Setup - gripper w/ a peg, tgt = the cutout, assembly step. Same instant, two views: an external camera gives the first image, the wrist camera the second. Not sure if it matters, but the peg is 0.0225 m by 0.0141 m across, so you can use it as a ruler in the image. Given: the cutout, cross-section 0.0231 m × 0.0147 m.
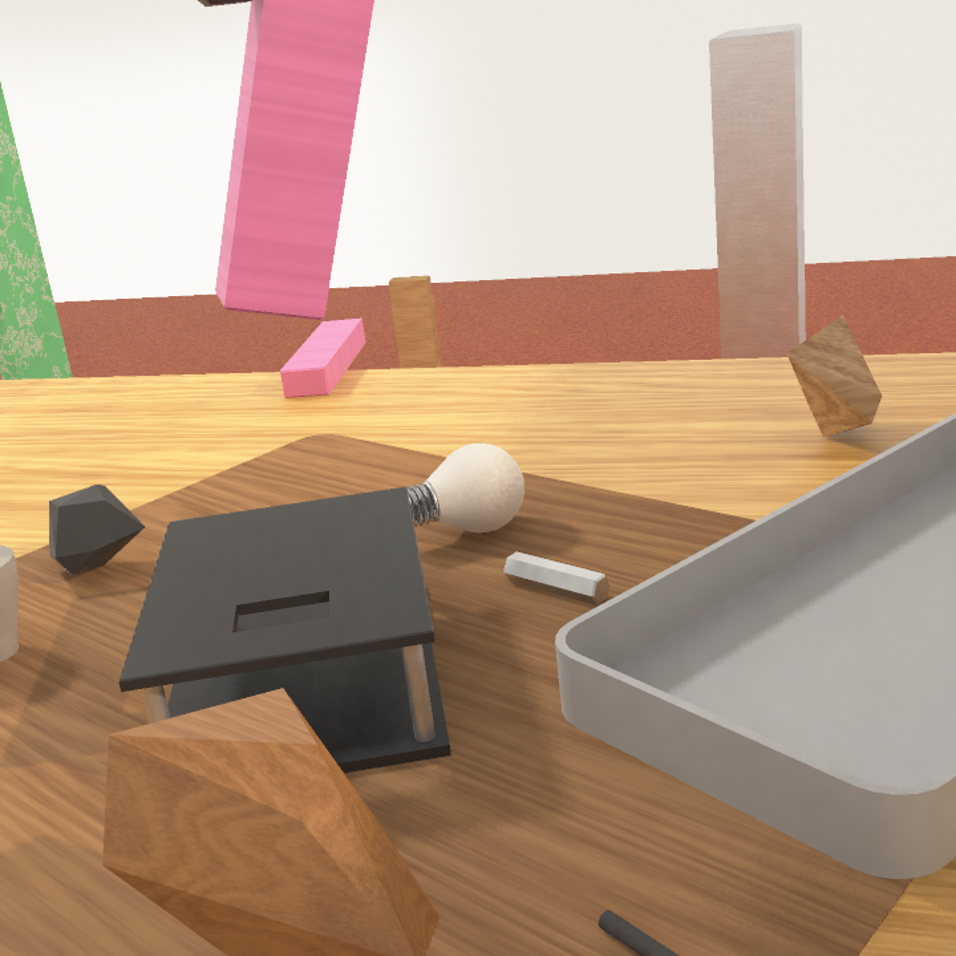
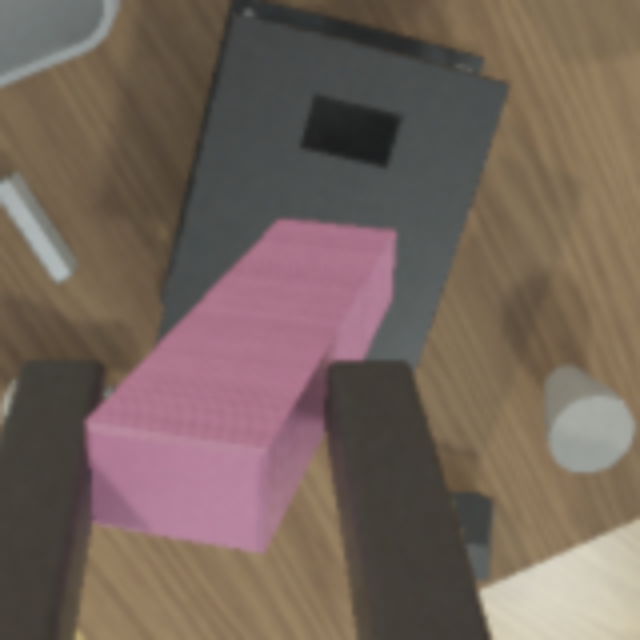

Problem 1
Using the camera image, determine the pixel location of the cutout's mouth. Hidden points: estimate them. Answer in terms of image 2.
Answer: (351, 131)

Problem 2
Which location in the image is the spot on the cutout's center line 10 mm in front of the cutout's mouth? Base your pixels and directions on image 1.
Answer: (274, 574)

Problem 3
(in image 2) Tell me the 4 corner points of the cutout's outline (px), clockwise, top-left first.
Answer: (314, 93), (403, 115), (387, 169), (299, 148)

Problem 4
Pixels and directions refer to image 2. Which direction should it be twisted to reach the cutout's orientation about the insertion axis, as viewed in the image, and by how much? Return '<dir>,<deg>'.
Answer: clockwise,13

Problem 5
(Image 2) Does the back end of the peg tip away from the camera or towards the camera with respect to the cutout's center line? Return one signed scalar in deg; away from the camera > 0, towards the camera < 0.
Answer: -10

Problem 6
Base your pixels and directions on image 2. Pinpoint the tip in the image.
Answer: (336, 258)

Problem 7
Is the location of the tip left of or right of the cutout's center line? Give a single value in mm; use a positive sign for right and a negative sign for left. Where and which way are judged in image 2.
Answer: -12

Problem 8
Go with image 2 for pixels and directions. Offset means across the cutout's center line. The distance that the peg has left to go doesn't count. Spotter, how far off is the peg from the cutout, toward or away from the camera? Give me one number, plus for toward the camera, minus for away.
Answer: -1 mm

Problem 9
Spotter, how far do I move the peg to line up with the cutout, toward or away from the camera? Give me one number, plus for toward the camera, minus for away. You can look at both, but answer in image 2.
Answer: +1 mm

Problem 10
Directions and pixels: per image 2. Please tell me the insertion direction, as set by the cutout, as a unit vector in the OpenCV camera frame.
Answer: [0.00, -0.49, 0.87]

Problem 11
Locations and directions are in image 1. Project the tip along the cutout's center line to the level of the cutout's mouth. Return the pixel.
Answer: (319, 592)

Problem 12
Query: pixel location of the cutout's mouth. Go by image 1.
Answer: (281, 611)

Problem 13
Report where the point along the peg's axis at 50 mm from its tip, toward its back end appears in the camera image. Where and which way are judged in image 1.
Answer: (300, 80)

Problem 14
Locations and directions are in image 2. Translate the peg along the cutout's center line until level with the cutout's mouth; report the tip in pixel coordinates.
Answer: (308, 149)

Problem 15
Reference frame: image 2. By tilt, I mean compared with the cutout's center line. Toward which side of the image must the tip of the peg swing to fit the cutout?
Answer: Left

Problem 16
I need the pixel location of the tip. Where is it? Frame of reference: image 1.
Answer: (268, 307)

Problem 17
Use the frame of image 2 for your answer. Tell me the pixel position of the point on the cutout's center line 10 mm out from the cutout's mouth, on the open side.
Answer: (355, 143)

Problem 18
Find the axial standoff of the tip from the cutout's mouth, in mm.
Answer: 73 mm

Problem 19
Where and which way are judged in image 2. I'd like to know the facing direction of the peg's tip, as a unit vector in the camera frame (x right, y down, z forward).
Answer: [0.29, -0.39, 0.87]

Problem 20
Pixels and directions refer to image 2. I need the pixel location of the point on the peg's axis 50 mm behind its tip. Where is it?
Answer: (271, 350)
